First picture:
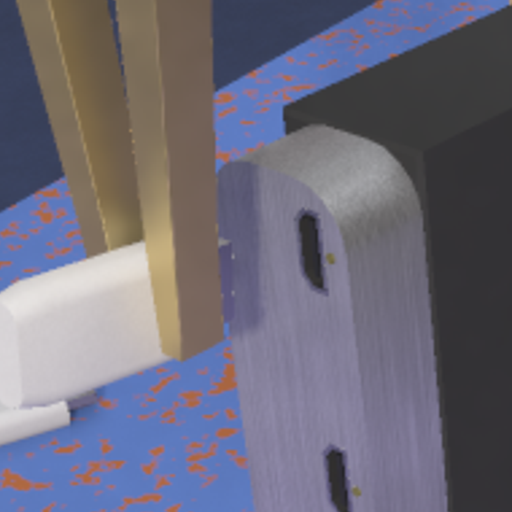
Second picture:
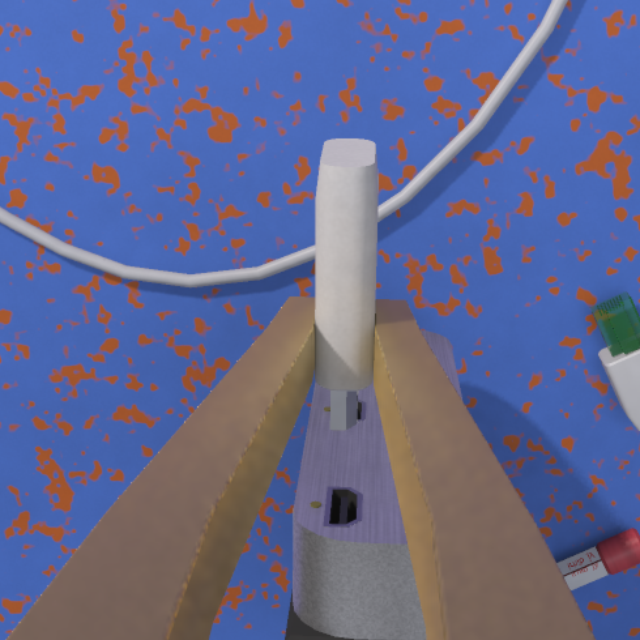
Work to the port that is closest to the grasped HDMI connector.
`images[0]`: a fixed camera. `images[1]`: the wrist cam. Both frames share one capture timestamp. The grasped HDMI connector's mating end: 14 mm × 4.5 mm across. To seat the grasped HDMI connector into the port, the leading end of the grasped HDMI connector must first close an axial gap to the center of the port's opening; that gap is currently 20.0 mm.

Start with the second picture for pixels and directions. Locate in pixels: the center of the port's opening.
[343, 506]
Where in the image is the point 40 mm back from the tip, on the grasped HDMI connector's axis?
[348, 191]
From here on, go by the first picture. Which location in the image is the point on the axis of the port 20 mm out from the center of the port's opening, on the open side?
[226, 292]
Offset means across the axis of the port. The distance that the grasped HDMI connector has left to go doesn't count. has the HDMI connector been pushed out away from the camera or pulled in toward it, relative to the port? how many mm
pulled in toward the camera, 1.8 mm
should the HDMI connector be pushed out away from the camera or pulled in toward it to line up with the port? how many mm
pushed out away from the camera, 1.8 mm
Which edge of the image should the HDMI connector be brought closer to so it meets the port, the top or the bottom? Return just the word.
bottom
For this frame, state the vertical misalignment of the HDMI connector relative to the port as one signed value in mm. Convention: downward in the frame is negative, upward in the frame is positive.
+2.5 mm
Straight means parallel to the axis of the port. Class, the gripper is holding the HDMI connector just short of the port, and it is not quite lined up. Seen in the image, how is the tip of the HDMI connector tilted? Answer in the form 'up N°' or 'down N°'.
down 6°
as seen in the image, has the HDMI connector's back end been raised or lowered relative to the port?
it's been raised.
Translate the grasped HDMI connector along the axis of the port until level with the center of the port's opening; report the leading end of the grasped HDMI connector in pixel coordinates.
[309, 235]
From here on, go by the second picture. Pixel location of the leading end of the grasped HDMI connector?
[344, 411]
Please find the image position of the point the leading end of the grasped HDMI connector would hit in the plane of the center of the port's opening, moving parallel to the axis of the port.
[342, 514]
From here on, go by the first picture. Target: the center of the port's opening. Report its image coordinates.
[310, 250]
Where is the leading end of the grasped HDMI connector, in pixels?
[225, 277]
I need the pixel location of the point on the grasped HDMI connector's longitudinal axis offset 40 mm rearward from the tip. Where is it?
[36, 343]
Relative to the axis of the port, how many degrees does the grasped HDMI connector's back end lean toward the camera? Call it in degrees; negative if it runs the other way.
4
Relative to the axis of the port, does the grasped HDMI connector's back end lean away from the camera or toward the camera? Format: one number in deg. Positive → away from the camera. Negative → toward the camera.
-4
